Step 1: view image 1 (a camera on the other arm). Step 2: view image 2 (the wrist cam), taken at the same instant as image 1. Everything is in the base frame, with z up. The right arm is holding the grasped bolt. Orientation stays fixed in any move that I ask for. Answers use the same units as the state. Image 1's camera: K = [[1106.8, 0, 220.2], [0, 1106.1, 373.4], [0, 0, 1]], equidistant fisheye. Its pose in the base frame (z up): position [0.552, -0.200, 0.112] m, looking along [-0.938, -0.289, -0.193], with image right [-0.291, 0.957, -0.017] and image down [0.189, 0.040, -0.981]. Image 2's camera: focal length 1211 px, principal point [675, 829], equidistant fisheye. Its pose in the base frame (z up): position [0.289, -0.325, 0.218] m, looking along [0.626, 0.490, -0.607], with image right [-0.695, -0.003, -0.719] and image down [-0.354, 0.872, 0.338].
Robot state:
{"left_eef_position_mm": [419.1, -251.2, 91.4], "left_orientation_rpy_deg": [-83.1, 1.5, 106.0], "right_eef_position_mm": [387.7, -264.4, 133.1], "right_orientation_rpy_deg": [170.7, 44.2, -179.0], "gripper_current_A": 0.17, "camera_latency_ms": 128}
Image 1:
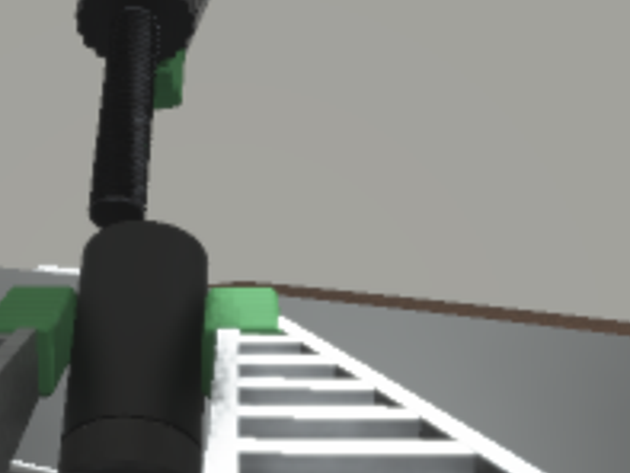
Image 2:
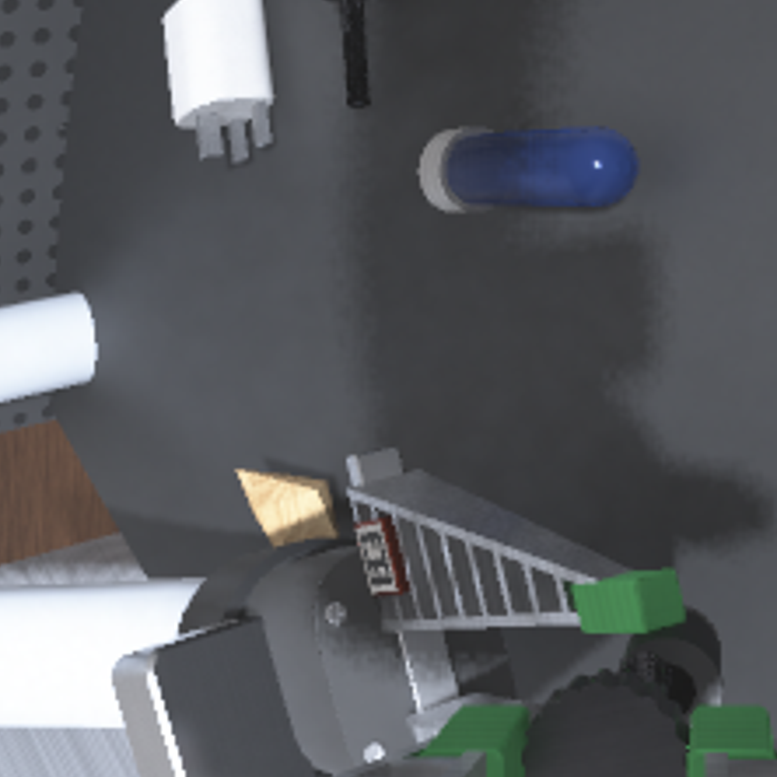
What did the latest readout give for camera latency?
128 ms
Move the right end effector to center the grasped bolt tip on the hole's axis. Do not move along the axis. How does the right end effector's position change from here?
[-2.7, 3.5, -1.7]
